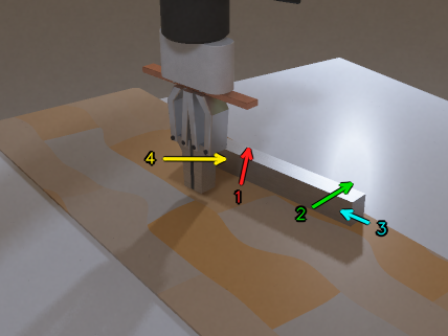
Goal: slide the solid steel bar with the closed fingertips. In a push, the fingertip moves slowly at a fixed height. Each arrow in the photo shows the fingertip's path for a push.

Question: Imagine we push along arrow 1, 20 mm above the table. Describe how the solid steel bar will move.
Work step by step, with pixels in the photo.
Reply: The push goes from (241, 183) to (248, 149).
In the photo, it goes mostly up.
The center of mass is at (271, 173). Projected to the push's height, it's at (271, 167).
The push's line passes left of the center of mass.
Pushing up, left of the center of mass, turns it clockwise.
Answer: It slides, and turns clockwise by about 15° (seen from above).
